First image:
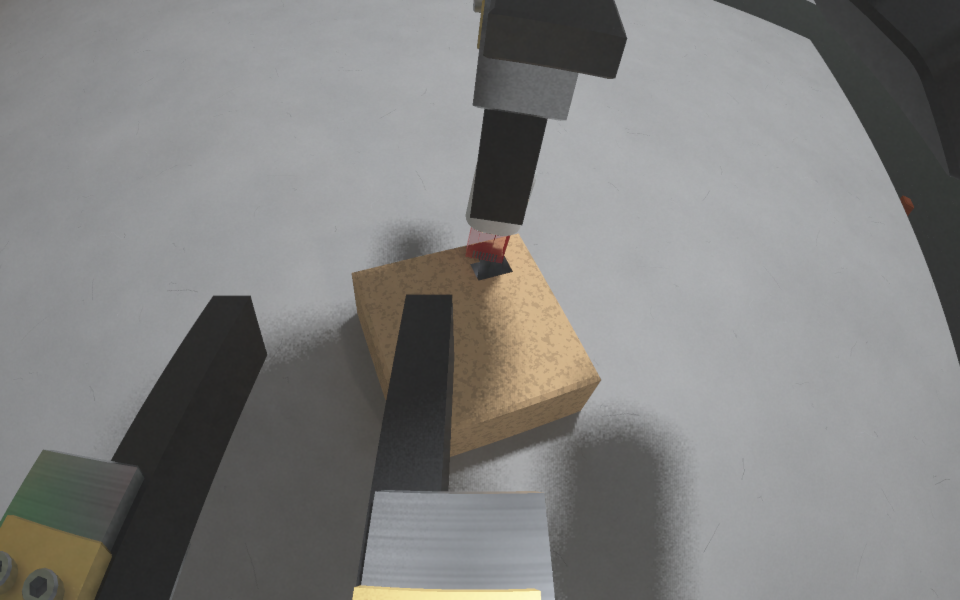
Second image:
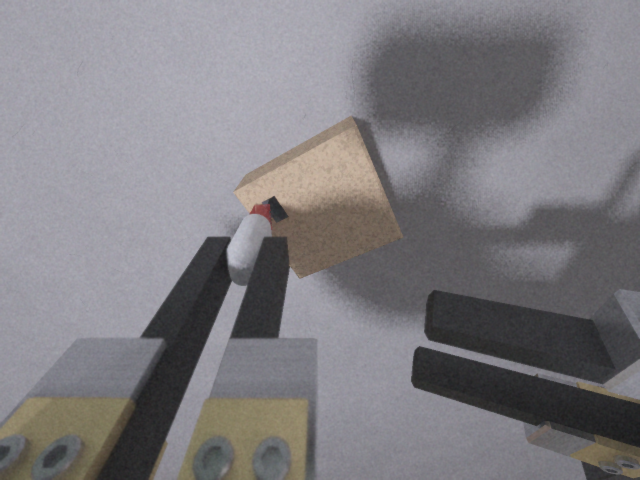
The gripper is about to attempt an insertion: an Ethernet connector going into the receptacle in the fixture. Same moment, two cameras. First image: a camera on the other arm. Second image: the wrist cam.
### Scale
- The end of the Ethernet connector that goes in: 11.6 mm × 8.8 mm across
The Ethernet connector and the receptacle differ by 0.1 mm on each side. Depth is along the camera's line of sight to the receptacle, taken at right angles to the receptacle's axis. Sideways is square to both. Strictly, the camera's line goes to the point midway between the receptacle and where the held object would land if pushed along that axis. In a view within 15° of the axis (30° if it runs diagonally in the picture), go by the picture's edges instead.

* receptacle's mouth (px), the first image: [491, 268]
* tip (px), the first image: [484, 252]
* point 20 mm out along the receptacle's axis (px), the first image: [500, 223]
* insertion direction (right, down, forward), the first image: [-0.09, 0.58, 0.81]
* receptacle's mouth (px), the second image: [275, 209]
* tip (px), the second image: [263, 216]
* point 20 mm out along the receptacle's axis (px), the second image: [267, 233]
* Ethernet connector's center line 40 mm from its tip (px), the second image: [242, 270]
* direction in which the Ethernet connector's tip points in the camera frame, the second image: [-0.02, -0.51, 0.86]
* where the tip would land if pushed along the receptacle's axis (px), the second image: [264, 215]
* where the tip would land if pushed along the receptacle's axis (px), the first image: [484, 253]
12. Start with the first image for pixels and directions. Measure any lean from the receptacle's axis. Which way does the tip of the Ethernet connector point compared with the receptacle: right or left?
Left
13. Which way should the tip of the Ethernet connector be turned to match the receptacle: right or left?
Right
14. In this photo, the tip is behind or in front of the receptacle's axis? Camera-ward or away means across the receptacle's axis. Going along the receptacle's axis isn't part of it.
behind
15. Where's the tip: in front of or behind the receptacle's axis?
behind
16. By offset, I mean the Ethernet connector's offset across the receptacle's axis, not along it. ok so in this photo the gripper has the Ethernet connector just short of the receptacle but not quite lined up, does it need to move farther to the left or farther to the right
farther to the right
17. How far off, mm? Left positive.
3.2 mm
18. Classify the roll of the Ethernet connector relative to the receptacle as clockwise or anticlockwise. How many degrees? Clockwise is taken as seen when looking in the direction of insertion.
clockwise, 27°
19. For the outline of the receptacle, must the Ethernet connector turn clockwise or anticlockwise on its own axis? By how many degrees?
anticlockwise, 27°
